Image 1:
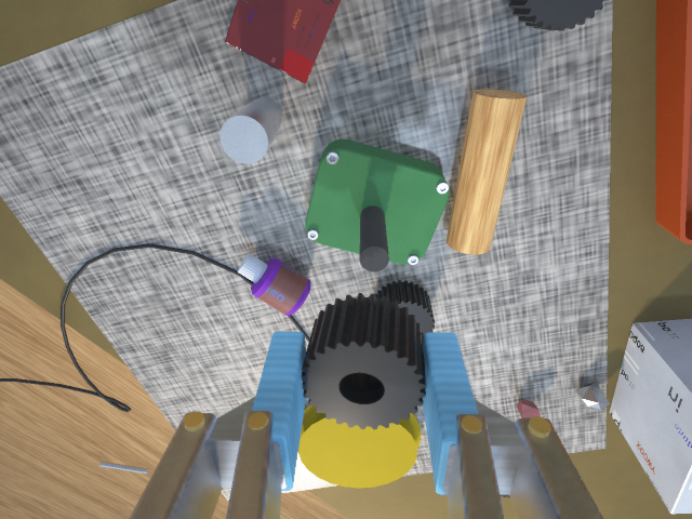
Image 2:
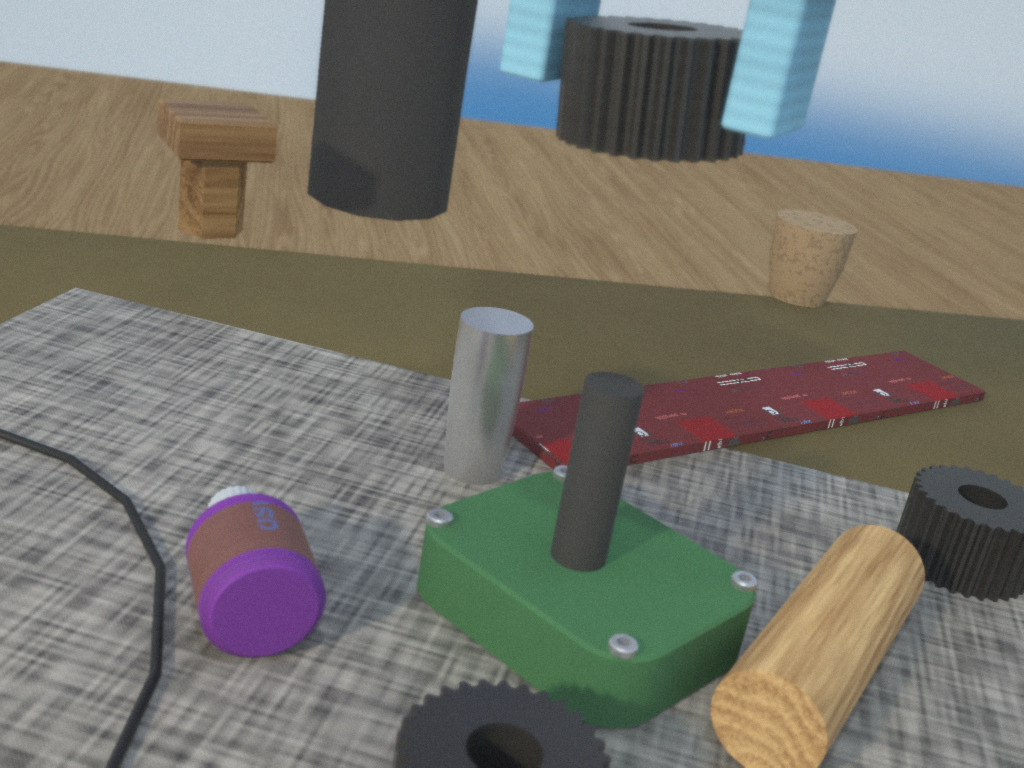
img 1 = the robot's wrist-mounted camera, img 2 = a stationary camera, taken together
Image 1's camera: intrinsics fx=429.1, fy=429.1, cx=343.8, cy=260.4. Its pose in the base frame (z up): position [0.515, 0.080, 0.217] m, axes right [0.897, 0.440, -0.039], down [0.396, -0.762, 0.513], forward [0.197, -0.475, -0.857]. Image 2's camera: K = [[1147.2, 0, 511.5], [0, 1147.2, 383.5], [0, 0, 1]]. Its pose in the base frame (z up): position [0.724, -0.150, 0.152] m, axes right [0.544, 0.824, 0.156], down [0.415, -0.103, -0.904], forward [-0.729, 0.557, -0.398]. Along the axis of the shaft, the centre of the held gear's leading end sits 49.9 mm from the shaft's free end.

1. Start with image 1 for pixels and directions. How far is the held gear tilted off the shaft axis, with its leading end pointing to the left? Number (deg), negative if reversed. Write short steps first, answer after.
Leading end at (367, 337)
20 mm back along its center line: (361, 385)
If it were straight, that would be at (367, 384)
The difference has a component of 5.9 px to the left
At about 3.51 px/mm, that's 5.9 / 3.51 = 1.7 mm
Its back end leans asin(1.7 / 20) = 5° that way, so its leading end points to the right
So: -5
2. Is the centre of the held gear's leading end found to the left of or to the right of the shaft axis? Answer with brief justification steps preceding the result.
Leading end at (367, 337), shaft at (374, 259)
Gap along the axis ≈ 49.9 mm
Pushed straight on, it lands at (366, 259)
Its miss has a component of 7.9 px to the left
Scale that way ≈ 2.36 px/mm
Offset = 7.9 / 2.36 = 3.3 mm
So: Left
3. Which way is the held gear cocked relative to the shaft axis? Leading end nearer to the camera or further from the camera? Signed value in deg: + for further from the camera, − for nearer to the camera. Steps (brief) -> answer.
Leading end at (367, 337)
20 mm back along its center line: (361, 385)
If it were straight, that would be at (367, 384)
The difference has a component of 1.2 px further from the camera
At about 2.5 px/mm, that's 1.2 / 2.5 = 0.5 mm
Its back end leans asin(0.5 / 20) = 1° that way, so its leading end points nearer to the camera
So: -1
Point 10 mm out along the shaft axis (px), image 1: (374, 272)
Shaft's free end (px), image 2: (614, 384)
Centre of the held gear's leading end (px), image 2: (649, 142)
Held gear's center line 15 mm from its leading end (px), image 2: (658, 61)
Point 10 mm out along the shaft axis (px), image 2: (623, 339)
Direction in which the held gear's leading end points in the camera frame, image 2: [-0.07, 0.92, 0.39]
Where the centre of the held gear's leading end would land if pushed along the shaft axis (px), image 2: (600, 378)
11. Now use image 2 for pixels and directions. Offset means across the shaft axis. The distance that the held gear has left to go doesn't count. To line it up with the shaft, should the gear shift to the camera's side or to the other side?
the camera's side
